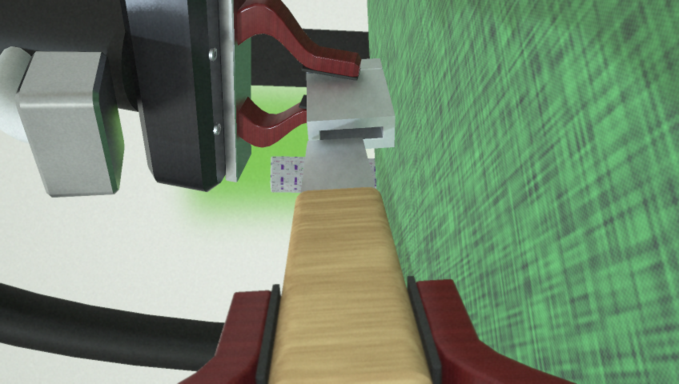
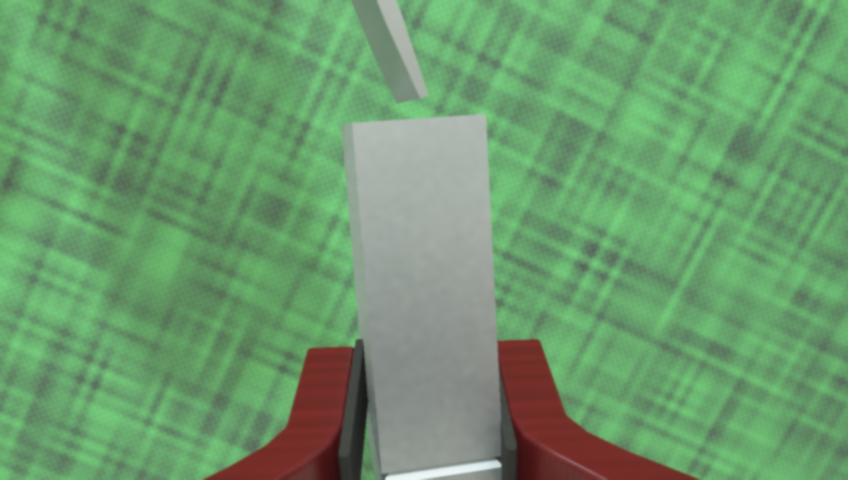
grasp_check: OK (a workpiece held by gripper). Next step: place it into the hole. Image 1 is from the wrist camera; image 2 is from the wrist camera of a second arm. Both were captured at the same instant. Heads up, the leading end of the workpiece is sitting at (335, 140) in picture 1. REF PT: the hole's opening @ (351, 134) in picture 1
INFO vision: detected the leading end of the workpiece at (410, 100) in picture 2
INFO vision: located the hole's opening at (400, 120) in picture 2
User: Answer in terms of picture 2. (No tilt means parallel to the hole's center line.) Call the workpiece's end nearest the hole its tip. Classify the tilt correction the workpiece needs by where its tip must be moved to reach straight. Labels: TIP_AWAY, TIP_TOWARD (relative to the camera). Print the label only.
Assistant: TIP_TOWARD
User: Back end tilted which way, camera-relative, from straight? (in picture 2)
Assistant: Toward the camera.
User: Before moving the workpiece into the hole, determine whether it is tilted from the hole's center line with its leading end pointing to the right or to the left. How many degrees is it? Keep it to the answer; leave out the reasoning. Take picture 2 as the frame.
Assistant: Right, 18°
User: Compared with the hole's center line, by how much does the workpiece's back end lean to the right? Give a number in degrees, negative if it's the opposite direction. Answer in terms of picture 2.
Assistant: -18
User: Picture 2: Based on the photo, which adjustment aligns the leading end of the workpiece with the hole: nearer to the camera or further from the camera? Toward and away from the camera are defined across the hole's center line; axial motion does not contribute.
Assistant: Further
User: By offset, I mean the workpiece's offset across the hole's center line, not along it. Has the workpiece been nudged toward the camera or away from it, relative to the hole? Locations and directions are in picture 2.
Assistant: Toward it
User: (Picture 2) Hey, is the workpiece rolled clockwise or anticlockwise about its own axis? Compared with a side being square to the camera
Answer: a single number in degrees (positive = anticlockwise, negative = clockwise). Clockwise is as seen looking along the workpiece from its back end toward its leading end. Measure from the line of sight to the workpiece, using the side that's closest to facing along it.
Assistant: 8
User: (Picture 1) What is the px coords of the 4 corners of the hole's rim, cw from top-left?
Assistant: (319, 131), (383, 127), (382, 138), (320, 142)
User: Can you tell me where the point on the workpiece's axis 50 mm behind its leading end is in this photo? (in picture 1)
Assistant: (337, 188)
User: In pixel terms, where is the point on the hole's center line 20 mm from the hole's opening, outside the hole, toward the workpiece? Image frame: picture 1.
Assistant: (355, 167)
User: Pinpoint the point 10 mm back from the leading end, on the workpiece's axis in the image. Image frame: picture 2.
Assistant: (376, 14)
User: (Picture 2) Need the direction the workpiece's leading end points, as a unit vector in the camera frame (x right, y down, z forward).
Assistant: [0.37, 0.90, 0.22]
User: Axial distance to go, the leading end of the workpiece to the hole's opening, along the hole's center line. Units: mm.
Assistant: 2.2 mm
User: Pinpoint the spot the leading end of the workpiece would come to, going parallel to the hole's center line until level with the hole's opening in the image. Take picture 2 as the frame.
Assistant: (411, 119)
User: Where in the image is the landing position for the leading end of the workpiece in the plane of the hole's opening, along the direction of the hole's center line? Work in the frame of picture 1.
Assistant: (334, 136)
